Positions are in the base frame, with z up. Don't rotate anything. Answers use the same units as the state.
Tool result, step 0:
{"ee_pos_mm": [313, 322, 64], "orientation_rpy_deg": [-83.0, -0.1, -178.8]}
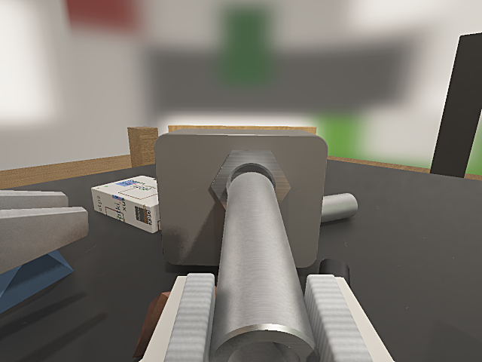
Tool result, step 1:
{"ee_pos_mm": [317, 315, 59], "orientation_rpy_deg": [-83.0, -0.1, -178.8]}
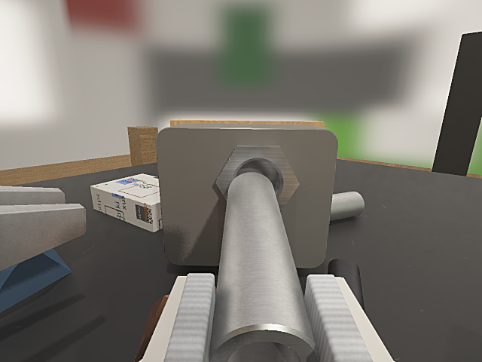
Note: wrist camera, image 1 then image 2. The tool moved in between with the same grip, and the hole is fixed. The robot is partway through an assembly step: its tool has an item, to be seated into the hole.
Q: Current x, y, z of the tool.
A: [317, 315, 59]
